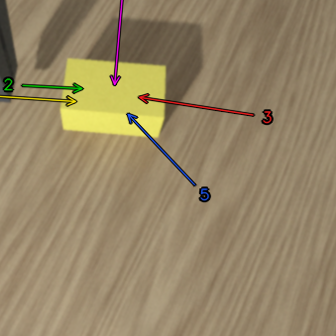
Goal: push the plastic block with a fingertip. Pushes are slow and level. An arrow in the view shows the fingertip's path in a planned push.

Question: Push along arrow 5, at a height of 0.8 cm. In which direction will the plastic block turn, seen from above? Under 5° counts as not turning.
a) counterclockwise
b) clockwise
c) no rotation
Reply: a
